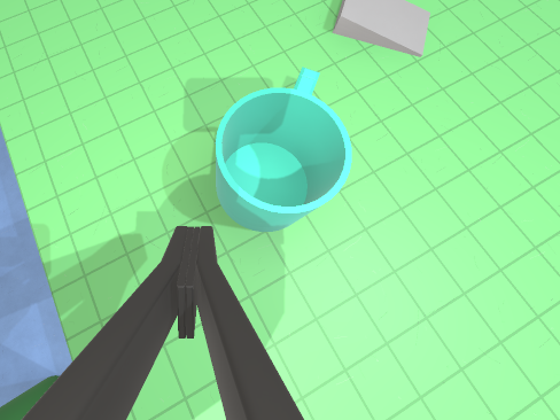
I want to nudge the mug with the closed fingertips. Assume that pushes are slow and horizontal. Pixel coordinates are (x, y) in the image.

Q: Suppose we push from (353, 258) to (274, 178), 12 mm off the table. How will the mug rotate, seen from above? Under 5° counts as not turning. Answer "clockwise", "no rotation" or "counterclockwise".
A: no rotation
